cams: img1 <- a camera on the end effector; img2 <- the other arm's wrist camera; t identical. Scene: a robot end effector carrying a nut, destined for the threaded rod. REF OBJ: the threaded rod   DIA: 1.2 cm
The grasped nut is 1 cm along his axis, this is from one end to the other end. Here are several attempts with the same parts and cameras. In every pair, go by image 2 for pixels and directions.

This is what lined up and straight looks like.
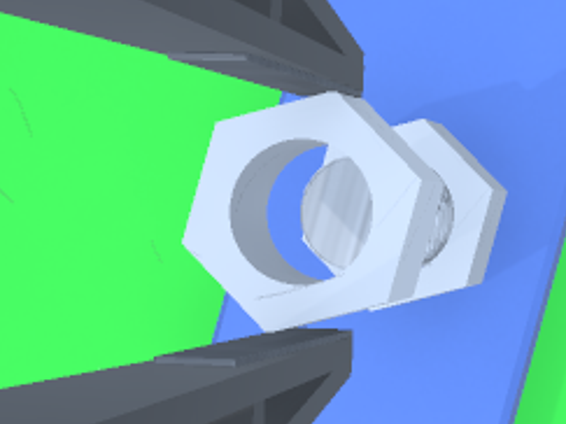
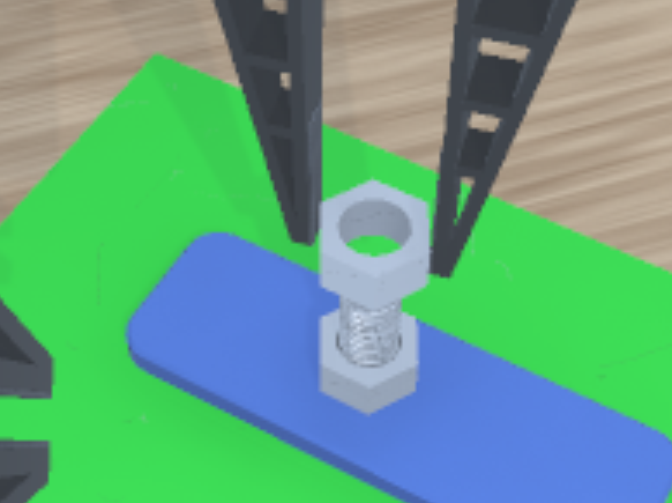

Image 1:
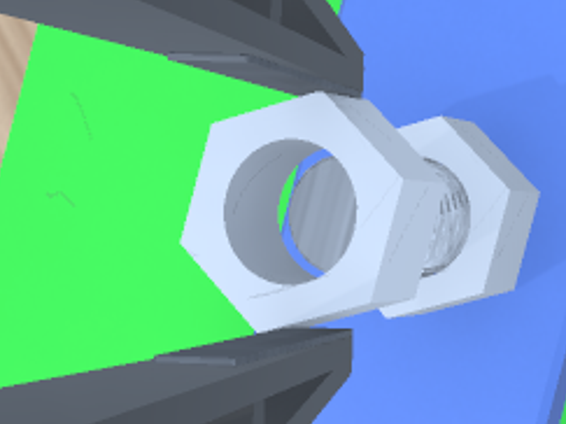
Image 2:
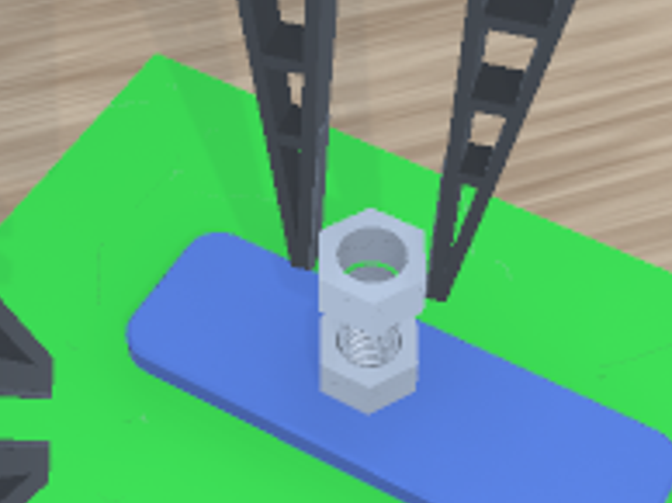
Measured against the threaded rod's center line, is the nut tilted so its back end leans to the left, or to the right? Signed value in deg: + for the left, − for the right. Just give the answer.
0.1

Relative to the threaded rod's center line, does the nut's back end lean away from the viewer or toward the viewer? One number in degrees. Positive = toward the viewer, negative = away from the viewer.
-0.2

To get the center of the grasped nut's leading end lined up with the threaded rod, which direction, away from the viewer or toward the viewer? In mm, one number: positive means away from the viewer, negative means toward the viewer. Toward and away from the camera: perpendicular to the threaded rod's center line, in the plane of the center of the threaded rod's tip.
0.1
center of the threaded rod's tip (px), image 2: x=371, y=288
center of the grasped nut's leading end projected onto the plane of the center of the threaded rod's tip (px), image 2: x=370, y=289
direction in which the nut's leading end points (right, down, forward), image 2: [0.01, 0.55, 0.83]
